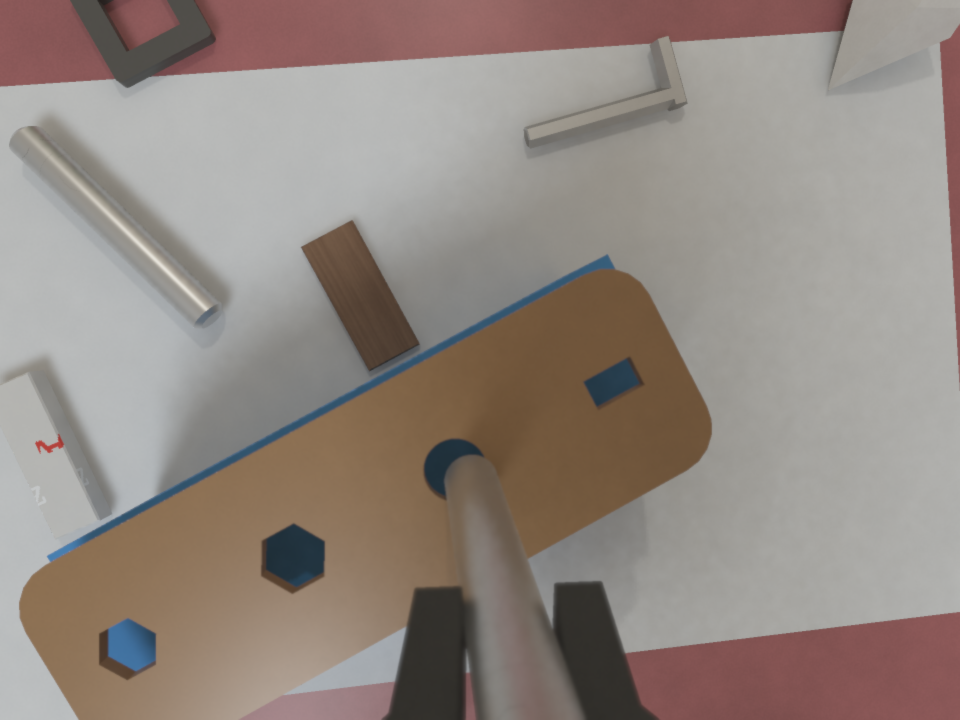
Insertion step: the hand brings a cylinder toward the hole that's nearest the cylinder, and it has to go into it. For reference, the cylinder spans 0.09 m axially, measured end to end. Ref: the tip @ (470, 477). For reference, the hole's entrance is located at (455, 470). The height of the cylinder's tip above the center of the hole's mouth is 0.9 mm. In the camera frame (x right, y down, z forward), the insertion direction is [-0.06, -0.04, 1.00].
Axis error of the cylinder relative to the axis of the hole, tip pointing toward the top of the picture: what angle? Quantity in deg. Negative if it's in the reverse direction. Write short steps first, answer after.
Tip at (470, 477)
50 mm back along its center line: (498, 592)
If it were straight, that would be at (483, 546)
The difference has a component of 47.5 px toward the bottom of the picture
At about 5.95 px/mm, that's 47.5 / 5.95 = 8.0 mm
Its tail end leans asin(8.0 / 50) = 9° that way, so its tip points toward the top of the picture
Answer: 9

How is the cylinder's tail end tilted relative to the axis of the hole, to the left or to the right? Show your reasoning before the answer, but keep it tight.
Tip at (470, 477)
50 mm back along its center line: (498, 592)
If it were straight, that would be at (483, 546)
The difference has a component of 15.1 px to the right
At about 6.01 px/mm, that's 15.1 / 6.01 = 2.5 mm
Its tail end leans asin(2.5 / 50) = 3° that way, so its tip points to the left
Answer: right

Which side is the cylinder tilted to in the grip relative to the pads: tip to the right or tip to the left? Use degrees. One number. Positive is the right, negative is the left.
-7

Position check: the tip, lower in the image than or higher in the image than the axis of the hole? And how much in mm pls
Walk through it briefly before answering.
Tip at (470, 477), hole at (455, 470)
Gap along the axis ≈ 0.9 mm
Pushed straight in, it lands at (470, 476)
Its miss has a component of 6.4 px toward the bottom of the picture
Scale that way ≈ 4.0 px/mm
Offset = 6.4 / 4.0 = 1.6 mm
Answer: 1.6 mm lower

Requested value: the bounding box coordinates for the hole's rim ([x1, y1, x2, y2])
[423, 438, 486, 501]

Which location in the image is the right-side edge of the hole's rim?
(487, 469)

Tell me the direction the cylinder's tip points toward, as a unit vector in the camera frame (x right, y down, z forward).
[-0.11, -0.20, 0.97]

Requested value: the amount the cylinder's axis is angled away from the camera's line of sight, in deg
23

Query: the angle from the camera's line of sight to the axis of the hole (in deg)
12

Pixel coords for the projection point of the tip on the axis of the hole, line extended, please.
(455, 470)
